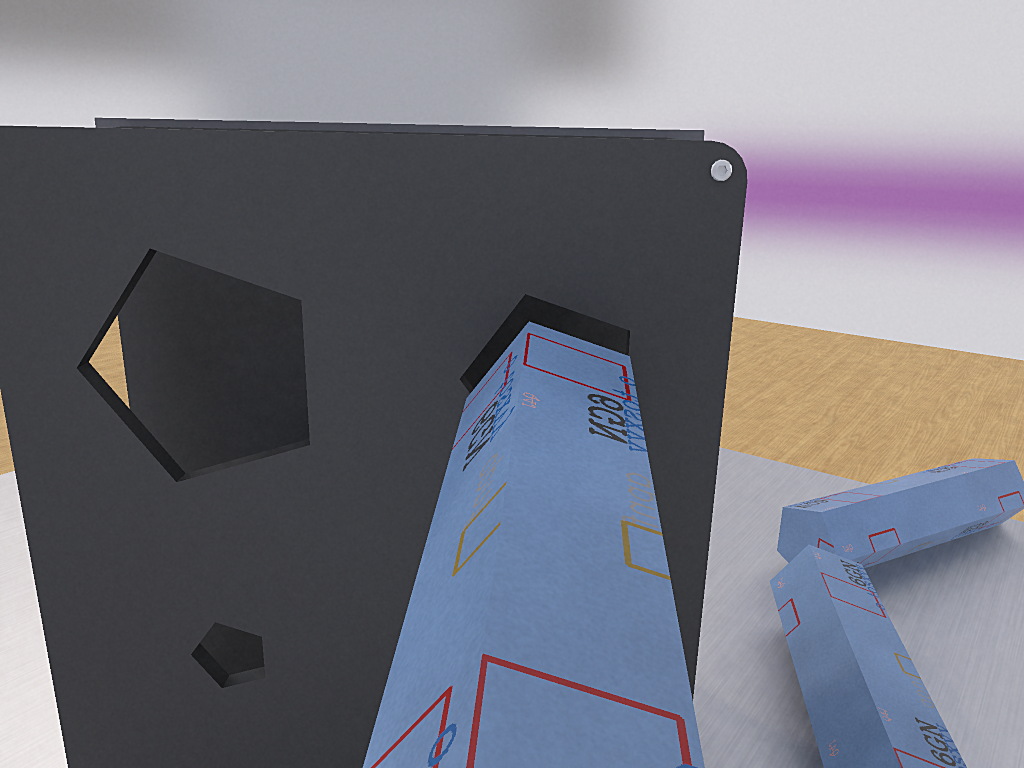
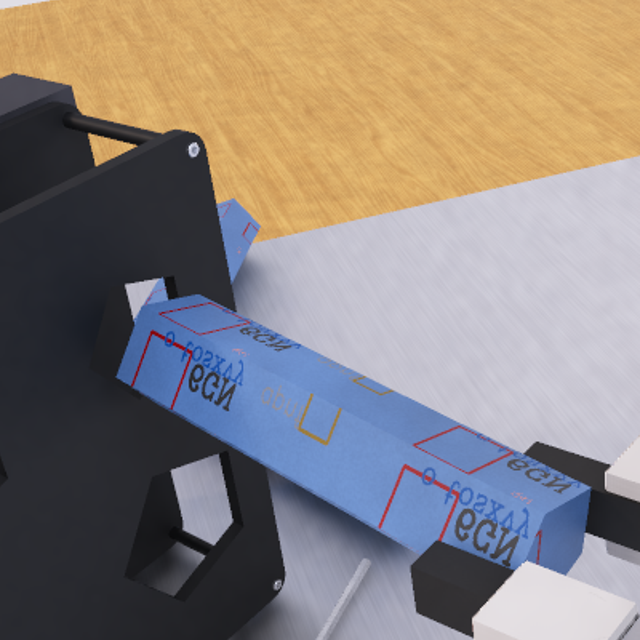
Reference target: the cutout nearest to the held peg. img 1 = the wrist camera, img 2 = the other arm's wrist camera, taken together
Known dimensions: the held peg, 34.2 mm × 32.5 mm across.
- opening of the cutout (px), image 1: [551, 381]
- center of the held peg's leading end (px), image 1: [554, 402]
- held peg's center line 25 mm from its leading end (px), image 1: [551, 461]
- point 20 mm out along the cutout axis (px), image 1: [553, 412]
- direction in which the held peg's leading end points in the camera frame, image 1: [0.07, -0.40, 0.91]
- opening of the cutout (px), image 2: [141, 335]
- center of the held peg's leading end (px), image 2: [165, 347]
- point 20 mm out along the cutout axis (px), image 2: [190, 353]
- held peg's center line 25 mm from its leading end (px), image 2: [227, 380]
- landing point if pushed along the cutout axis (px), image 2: [143, 339]
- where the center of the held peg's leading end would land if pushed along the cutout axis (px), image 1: [553, 388]
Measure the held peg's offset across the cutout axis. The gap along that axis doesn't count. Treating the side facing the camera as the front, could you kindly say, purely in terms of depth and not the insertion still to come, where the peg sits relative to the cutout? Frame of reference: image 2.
Behind it
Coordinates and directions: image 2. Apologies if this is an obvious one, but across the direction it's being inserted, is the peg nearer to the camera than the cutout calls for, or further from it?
further
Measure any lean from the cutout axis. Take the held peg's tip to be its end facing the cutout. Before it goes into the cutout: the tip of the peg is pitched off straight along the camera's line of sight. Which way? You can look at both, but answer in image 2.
Toward the lens
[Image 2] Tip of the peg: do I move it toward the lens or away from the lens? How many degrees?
Away from the lens, 3°
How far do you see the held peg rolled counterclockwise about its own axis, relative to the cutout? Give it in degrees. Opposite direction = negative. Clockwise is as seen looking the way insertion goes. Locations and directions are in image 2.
0
